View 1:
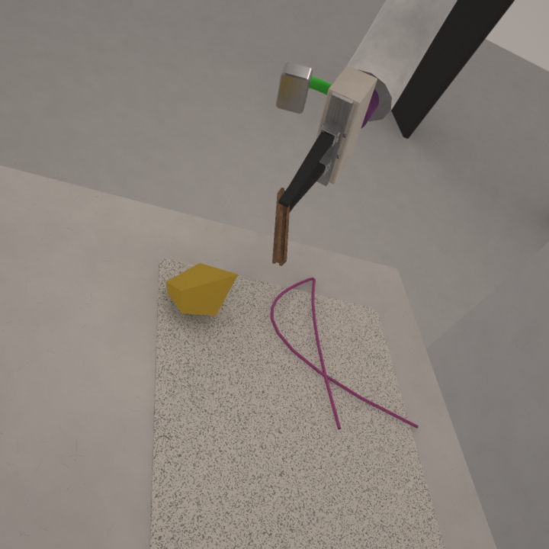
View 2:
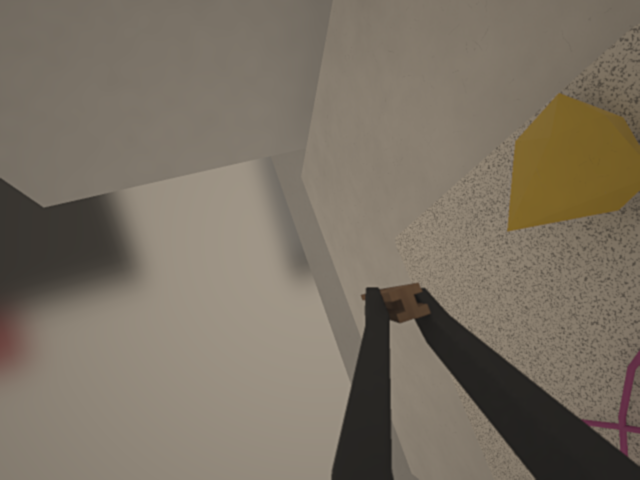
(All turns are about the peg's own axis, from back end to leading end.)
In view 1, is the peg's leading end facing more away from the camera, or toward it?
Toward
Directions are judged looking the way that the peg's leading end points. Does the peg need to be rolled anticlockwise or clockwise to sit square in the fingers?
Clockwise
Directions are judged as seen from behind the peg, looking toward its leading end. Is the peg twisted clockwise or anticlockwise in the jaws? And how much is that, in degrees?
Anticlockwise, 19°
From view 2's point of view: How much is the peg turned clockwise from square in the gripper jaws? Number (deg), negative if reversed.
-19
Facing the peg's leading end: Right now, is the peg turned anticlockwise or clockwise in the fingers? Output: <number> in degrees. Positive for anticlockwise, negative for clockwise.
-19
